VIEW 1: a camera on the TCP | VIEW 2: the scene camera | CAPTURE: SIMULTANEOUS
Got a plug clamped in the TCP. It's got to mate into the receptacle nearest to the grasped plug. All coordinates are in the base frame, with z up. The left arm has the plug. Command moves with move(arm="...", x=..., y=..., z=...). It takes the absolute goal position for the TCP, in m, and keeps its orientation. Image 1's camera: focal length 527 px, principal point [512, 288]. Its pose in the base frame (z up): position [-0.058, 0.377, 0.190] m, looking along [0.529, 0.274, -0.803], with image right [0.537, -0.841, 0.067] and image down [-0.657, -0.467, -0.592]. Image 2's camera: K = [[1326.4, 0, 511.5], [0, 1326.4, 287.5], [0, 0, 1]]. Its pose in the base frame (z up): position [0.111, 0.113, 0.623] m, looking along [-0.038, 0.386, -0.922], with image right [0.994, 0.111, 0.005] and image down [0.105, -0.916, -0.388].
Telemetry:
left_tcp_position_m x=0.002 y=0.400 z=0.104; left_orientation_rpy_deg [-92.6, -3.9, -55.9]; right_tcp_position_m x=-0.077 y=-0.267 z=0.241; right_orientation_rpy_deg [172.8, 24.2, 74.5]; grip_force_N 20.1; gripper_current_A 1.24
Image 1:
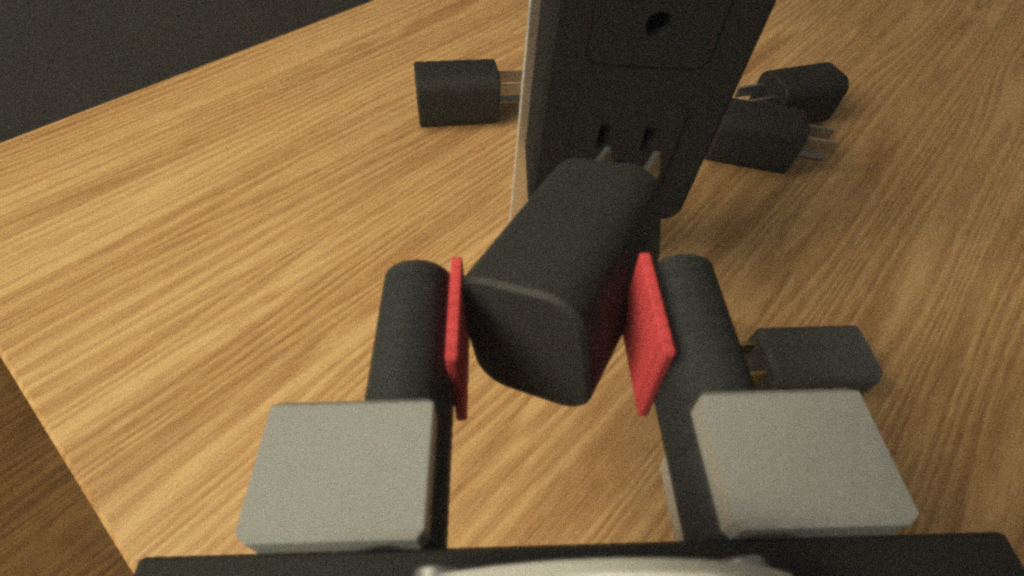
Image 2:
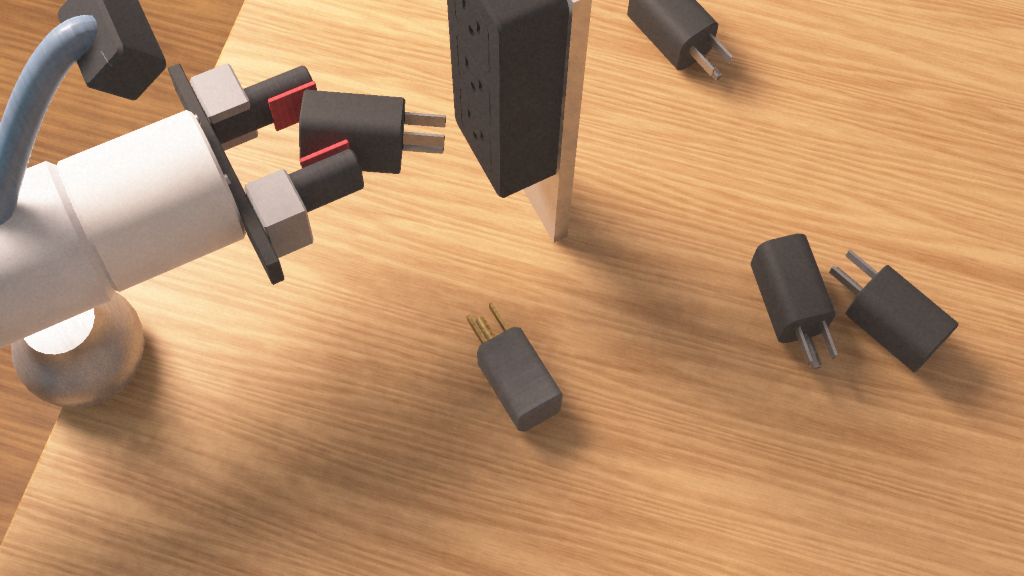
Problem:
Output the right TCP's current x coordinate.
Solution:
-0.077
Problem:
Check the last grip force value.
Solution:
20.1 N
